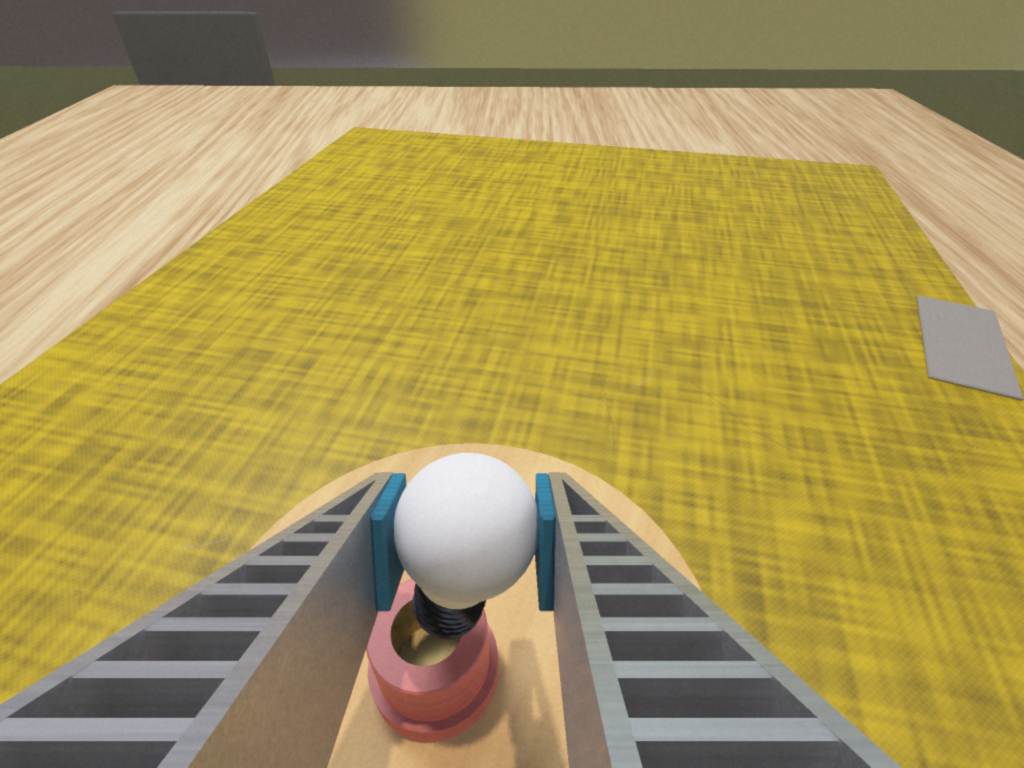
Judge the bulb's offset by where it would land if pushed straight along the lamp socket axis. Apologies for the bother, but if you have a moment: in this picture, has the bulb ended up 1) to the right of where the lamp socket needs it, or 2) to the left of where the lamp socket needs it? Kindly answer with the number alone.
1
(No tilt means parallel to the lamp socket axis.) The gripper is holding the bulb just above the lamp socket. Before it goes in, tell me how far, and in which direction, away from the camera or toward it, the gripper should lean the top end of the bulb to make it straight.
5 degrees, away from the camera
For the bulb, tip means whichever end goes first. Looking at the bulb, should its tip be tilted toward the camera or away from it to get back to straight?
toward
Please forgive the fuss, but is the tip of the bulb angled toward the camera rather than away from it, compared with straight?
No
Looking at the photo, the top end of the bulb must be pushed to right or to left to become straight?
left
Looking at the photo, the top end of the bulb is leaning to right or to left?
right
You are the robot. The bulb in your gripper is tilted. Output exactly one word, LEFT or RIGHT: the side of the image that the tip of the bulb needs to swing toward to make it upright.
RIGHT
